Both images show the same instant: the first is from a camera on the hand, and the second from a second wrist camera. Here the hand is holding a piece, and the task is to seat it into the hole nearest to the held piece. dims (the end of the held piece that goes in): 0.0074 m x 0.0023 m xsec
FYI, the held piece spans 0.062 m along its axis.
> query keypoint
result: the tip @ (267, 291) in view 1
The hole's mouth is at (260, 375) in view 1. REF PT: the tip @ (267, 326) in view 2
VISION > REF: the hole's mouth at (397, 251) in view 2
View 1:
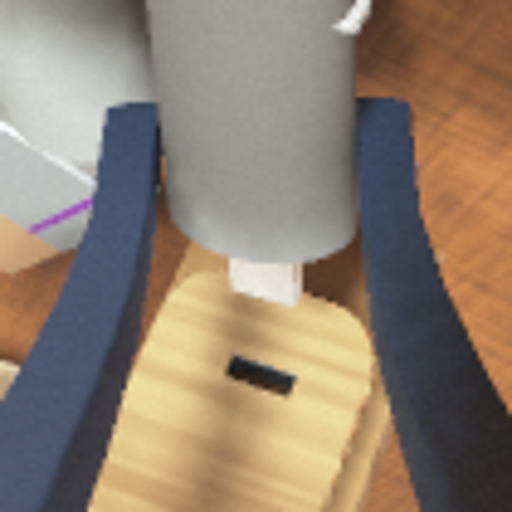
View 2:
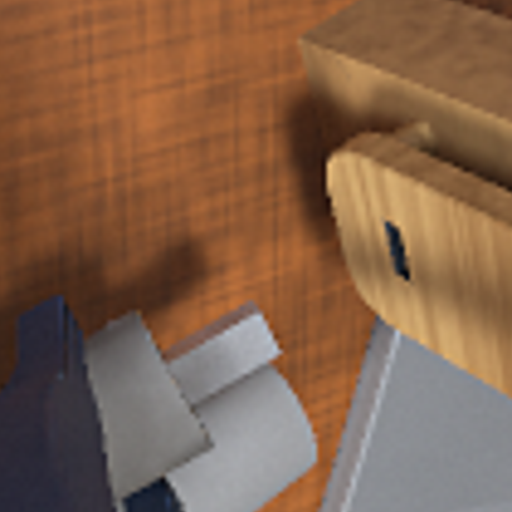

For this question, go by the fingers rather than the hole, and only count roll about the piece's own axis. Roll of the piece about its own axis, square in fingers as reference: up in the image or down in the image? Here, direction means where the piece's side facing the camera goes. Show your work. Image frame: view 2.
Across its tip, its midline runs from (256, 304) to (278, 347)
Square in the fingers, that would run from (252, 299) to (281, 353)
So it's rolled about 23° down in the image
Answer: down
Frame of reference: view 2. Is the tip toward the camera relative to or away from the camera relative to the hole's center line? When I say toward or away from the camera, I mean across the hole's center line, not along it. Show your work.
View 2: tip at (267, 326), hole at (397, 251)
View 1: tip at (267, 291), hole at (260, 375)
Let g be the gap along the axis, d the offset away from view 2's camera, and s the offset downward in view 2
s ≈ -1.7 mm
In view 2 it looks 17.1 mm out along the axis: 0.88 g + 0.47 d = 17.1
In view 1 it looks 8.9 mm out along the axis: 0.37 g + 0.88 d - 0.31 s = 8.9
Solving: g = 18.5 mm, d = 1.7 mm
Answer: away
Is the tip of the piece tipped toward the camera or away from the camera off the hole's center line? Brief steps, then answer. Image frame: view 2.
If it were straight, the piece would be seen about 68° from end-on
It's seen about 87° from end-on
Its tail end leans 87 - 68 = 19° away from the camera, so its tip points toward the camera
Answer: toward
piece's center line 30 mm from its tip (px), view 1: (254, 75)
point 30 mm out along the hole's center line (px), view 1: (257, 265)
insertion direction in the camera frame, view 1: [-0.01, 0.52, 0.86]
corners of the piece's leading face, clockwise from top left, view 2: (252, 298), (260, 310), (281, 353), (274, 341)
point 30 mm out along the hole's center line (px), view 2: (201, 391)
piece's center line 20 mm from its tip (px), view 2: (116, 413)
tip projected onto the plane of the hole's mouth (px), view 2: (383, 243)
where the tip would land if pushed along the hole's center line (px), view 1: (268, 356)
